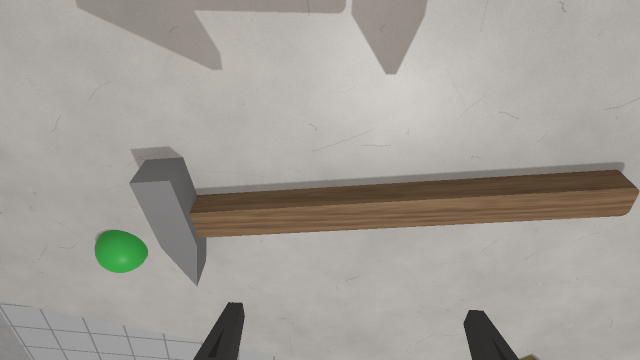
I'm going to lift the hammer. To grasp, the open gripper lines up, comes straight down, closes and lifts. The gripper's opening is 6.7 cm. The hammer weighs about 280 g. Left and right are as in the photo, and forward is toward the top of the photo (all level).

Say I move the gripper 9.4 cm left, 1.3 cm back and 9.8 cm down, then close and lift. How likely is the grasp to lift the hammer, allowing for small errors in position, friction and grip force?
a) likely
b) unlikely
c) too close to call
c

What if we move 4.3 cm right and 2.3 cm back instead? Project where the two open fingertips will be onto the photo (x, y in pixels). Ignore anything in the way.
[380, 352] and [582, 359]

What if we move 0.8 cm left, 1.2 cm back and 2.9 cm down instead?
[239, 263] and [415, 269]

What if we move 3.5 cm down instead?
[261, 227] and [439, 233]

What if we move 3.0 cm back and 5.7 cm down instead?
[274, 242] and [417, 246]

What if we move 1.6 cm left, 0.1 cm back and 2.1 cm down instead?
[209, 255] and [401, 261]
